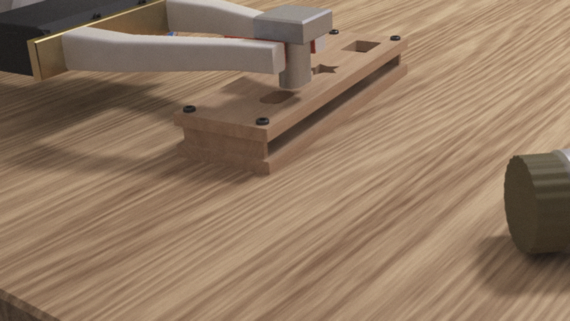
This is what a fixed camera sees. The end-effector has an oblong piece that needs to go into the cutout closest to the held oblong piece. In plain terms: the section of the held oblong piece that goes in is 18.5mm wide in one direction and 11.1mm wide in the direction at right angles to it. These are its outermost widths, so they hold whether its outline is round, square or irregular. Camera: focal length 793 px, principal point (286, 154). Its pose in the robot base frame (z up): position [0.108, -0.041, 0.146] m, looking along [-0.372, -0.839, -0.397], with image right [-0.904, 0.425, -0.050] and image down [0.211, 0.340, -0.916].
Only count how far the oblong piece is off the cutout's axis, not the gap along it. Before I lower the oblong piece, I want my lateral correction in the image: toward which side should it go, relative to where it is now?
The left.
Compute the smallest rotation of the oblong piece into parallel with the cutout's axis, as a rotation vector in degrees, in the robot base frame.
[1, 0, 0]
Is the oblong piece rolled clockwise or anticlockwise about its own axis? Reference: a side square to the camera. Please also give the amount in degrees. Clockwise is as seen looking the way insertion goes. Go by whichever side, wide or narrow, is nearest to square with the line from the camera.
32 degrees clockwise
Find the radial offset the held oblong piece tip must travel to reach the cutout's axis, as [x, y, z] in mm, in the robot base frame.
[5.8, -9.4, 0.0]
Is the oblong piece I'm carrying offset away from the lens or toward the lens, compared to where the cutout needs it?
It's offset toward the lens.
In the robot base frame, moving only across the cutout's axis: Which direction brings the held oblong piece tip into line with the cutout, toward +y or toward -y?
-y
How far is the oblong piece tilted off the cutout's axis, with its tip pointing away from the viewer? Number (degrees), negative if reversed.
0
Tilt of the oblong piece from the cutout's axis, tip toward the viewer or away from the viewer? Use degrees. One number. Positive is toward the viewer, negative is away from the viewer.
0
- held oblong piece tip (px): (295, 82)
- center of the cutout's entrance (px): (276, 96)
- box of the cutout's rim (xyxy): [259, 90, 293, 103]
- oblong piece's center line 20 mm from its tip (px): (293, 40)
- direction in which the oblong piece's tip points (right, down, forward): [0.04, 0.91, 0.40]
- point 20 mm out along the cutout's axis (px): (274, 56)
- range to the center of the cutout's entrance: 37.9 cm
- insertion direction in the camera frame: [0.05, 0.92, 0.40]
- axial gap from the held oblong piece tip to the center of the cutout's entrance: 8.5 mm
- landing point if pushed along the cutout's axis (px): (296, 100)
